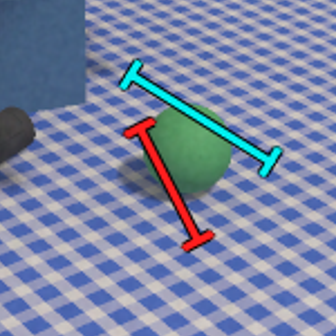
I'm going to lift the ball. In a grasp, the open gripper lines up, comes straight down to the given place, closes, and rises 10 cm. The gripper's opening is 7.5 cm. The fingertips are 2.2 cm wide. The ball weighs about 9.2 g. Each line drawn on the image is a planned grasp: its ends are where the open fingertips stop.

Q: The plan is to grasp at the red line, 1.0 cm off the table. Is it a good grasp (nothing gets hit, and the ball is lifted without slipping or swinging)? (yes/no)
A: yes
